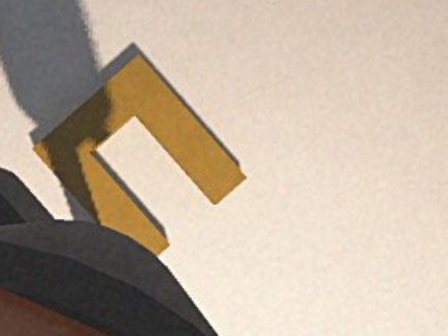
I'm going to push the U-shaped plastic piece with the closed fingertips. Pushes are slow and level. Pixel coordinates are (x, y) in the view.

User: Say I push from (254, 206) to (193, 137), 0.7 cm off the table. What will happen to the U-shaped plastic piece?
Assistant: It slides, and turns counterclockwise by about 20° (seen from above).
